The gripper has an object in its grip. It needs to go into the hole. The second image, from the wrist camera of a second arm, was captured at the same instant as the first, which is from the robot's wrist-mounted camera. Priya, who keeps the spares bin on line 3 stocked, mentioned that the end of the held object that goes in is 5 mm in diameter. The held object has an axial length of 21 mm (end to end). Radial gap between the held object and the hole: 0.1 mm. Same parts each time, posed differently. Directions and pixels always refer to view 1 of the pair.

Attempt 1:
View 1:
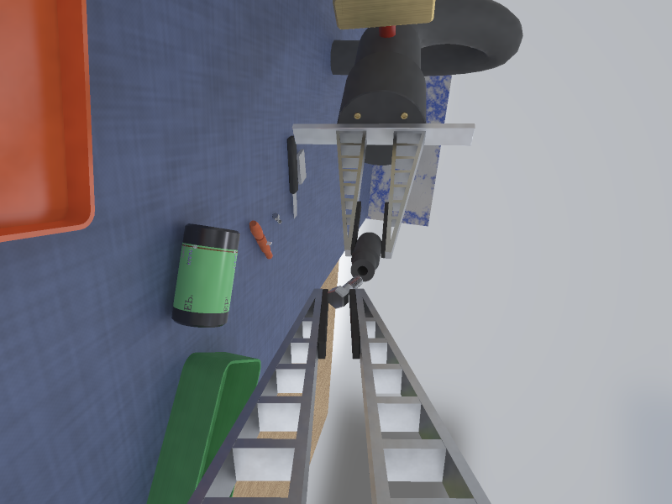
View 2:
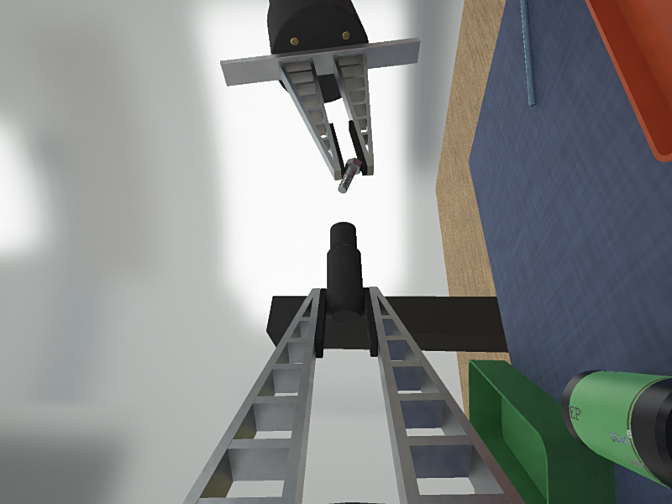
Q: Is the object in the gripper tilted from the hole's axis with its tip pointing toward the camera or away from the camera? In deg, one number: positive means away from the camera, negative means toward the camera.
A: -5.5
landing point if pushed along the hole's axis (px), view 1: [362, 262]
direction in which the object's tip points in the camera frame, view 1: [0.49, -0.32, 0.81]

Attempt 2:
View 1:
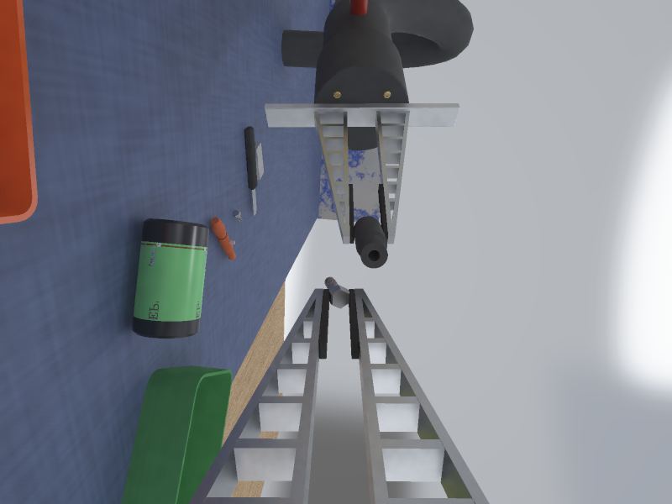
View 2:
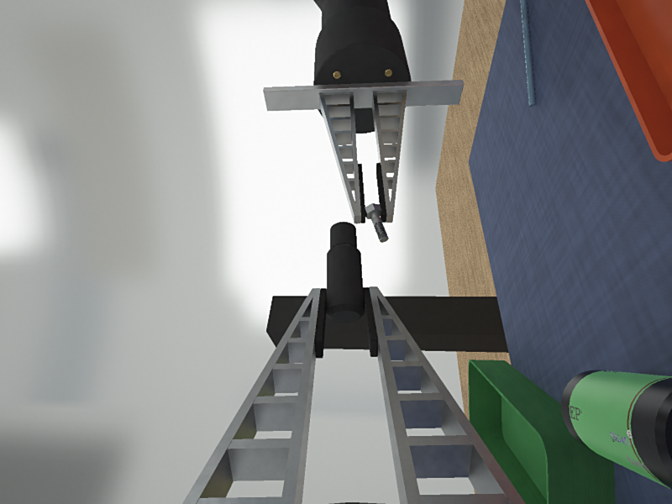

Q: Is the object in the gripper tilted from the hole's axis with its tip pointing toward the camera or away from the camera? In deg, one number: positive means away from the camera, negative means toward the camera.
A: 2.8
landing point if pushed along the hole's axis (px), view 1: [329, 279]
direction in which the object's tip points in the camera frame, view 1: [-0.23, -0.26, 0.94]

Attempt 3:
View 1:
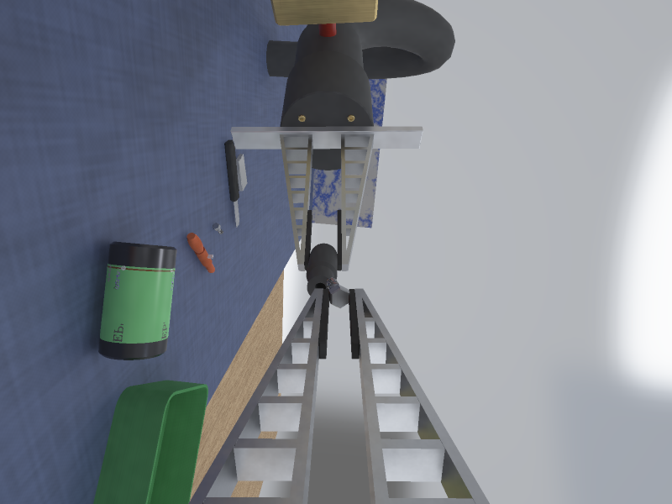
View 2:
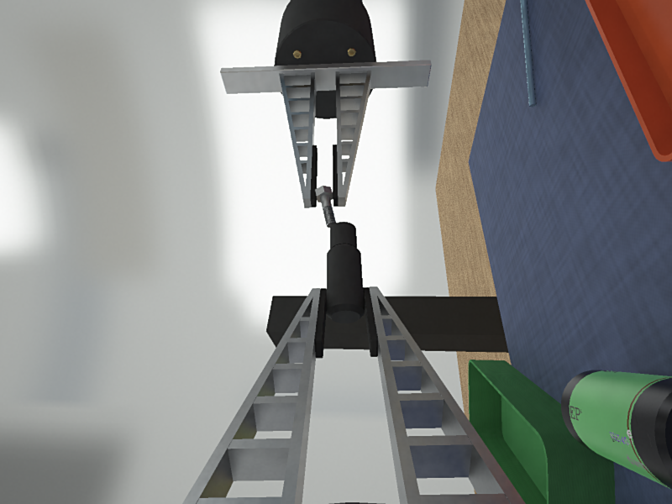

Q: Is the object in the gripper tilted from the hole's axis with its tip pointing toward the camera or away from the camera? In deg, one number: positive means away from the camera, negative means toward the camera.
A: 7.1
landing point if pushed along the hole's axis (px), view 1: [331, 282]
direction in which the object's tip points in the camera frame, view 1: [-0.18, -0.23, 0.96]

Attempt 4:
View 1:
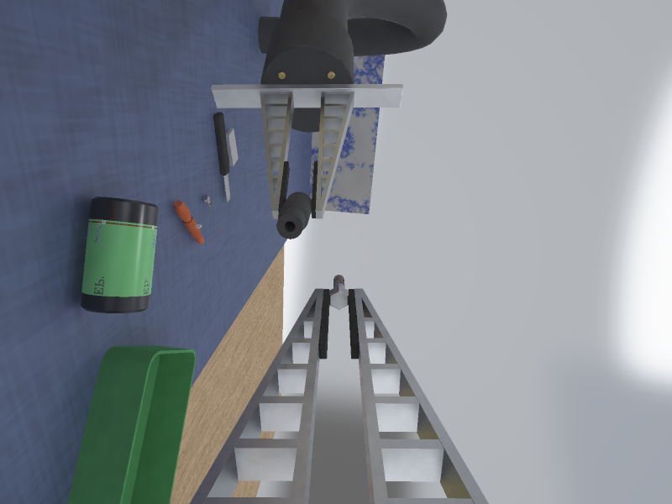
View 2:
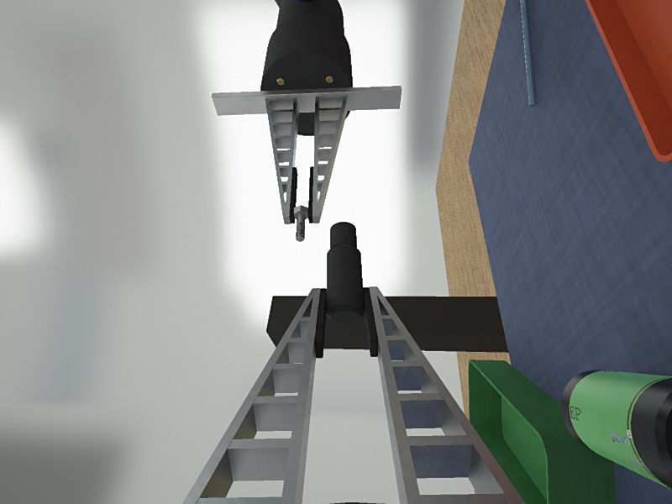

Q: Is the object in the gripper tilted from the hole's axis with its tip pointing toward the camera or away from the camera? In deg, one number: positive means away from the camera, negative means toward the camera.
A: 1.0
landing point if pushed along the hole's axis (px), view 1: [339, 269]
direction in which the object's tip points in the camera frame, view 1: [0.01, -0.34, 0.94]

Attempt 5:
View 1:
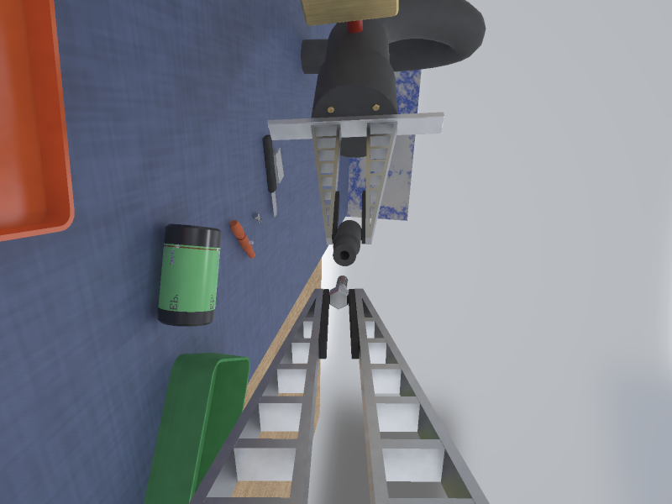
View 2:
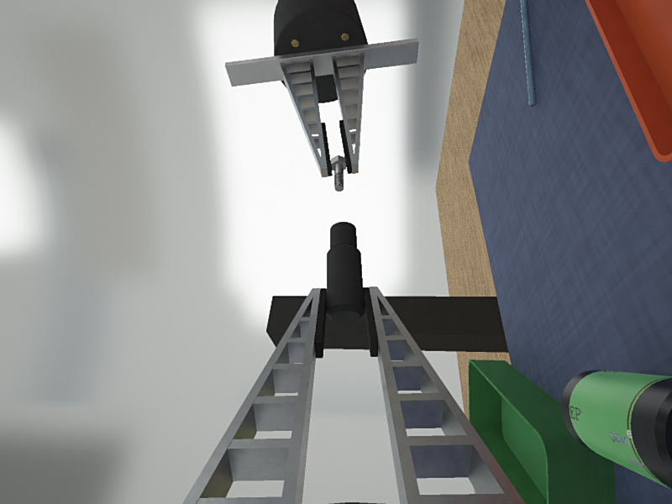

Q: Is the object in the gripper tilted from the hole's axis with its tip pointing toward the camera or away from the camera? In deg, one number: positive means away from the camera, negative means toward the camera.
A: 1.9
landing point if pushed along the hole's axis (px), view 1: [347, 257]
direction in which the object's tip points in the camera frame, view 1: [0.10, -0.31, 0.94]
